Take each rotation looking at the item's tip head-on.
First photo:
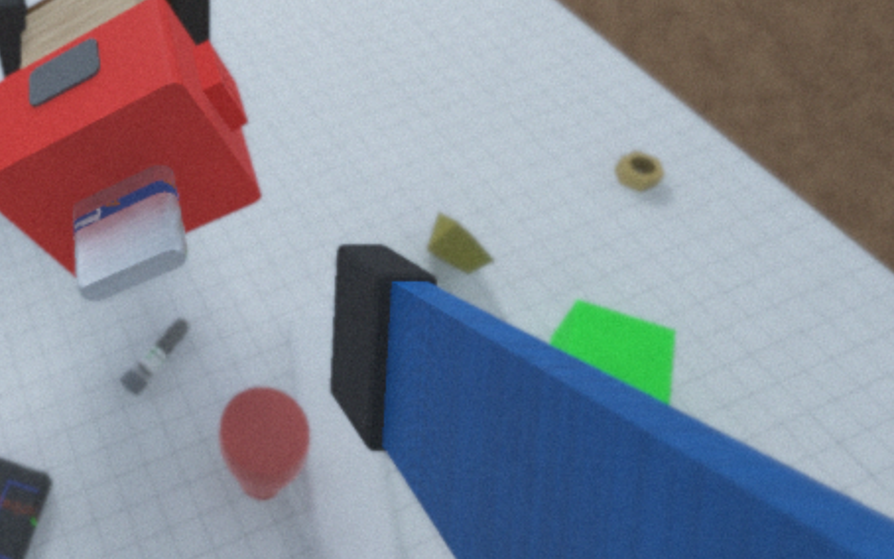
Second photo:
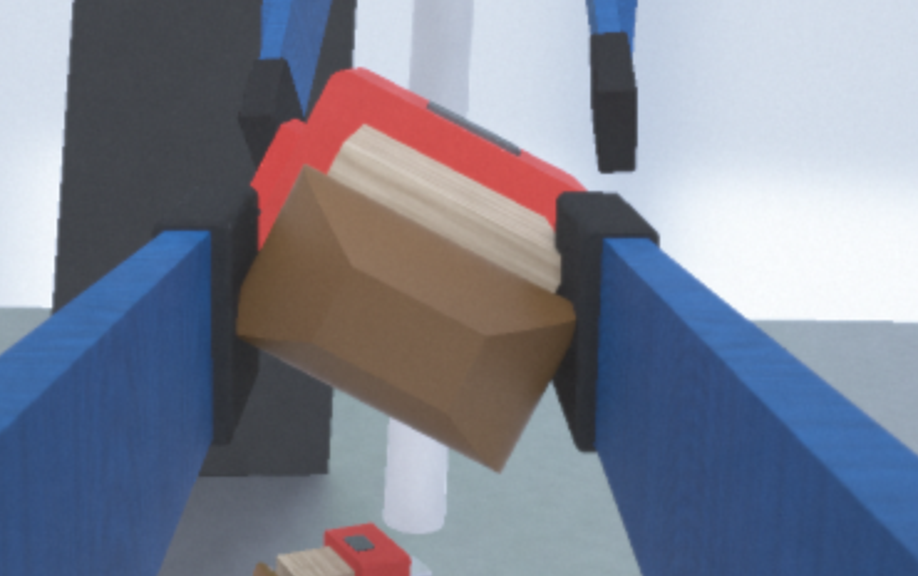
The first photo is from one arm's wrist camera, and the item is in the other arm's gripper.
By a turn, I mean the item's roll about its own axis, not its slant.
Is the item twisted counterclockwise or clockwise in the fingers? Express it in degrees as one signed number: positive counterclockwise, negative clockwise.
26.4
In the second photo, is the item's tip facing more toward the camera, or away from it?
away
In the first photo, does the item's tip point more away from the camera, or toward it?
toward
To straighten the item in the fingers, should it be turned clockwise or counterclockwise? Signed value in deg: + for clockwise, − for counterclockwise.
26.4
